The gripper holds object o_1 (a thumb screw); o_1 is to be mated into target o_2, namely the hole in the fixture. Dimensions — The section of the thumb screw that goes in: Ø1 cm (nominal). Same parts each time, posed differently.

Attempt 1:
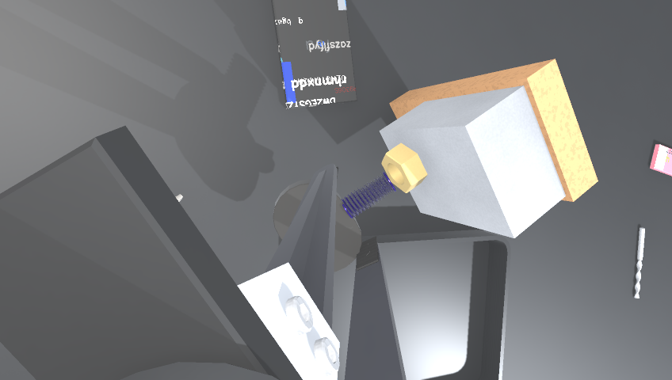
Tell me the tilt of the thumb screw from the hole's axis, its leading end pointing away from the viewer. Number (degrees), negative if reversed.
-20.2

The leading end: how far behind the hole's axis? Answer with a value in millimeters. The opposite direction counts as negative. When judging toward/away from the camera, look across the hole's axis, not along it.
-1

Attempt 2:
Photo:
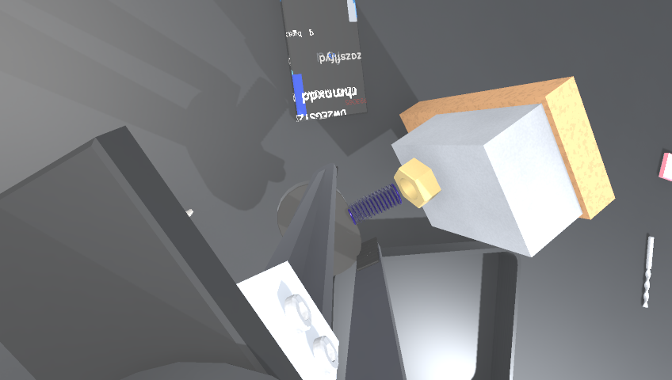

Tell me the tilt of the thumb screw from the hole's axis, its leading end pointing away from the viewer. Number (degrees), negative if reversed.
-13.7

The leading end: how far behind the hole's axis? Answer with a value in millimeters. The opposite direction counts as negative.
4

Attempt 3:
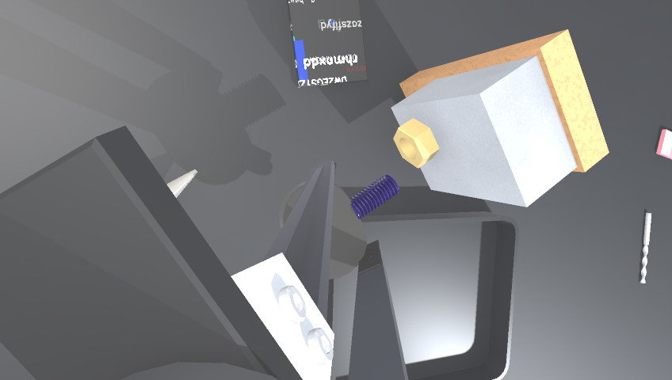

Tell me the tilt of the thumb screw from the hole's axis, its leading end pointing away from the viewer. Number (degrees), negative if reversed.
0.3

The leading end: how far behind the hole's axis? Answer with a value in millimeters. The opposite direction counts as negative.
8

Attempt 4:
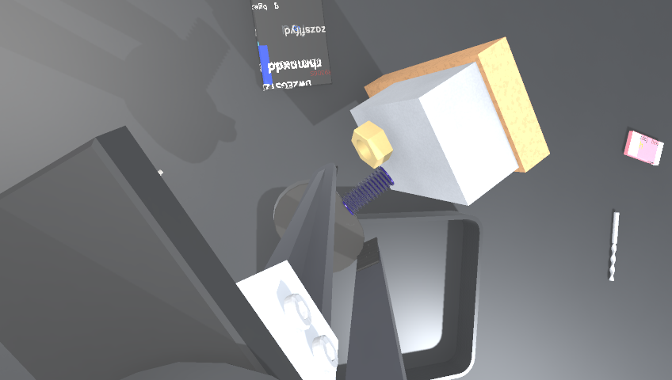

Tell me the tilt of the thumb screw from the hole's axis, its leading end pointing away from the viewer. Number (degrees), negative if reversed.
-15.8

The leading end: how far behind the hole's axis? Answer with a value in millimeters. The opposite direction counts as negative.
-10

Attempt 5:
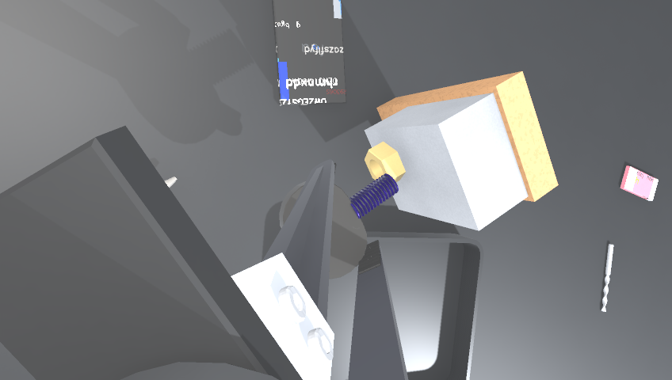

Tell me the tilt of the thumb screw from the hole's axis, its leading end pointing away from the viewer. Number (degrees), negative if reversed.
-2.1

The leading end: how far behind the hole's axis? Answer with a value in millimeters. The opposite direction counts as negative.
-8

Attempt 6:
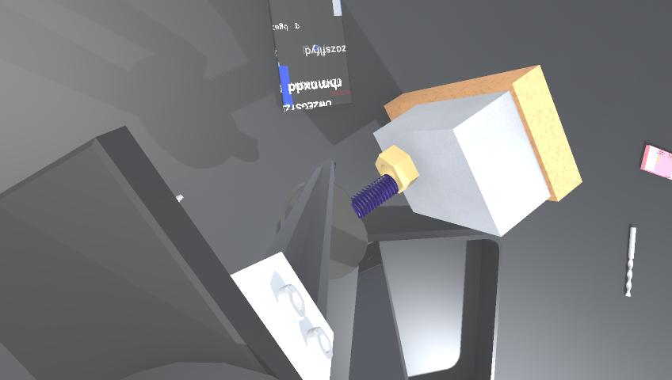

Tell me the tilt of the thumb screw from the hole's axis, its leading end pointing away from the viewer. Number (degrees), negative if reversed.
2.2

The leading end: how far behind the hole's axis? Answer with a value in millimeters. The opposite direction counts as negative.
1

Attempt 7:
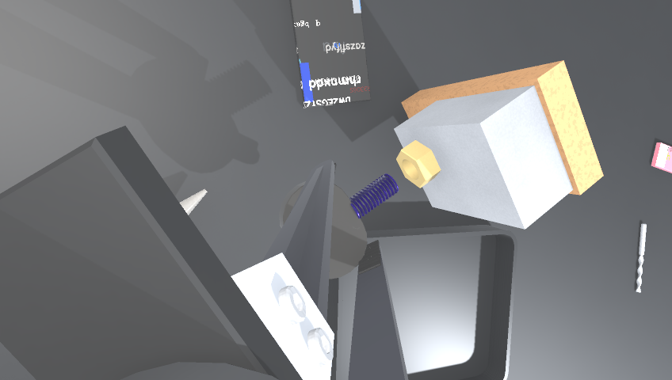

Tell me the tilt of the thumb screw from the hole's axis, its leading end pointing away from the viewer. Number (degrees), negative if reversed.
0.0

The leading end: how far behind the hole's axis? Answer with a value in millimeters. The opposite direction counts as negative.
0

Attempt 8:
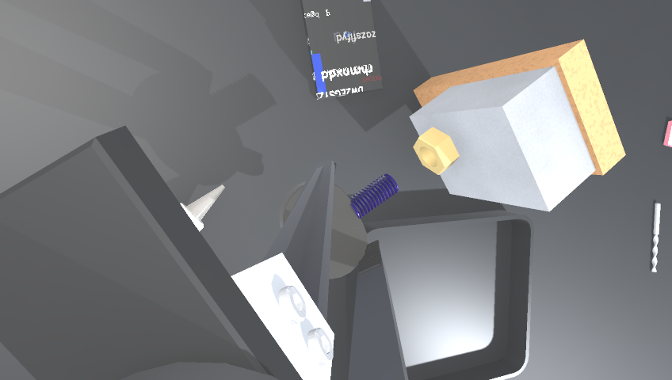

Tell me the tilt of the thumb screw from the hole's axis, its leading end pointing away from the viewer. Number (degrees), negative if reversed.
0.9

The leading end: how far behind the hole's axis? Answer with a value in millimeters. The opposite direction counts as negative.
3
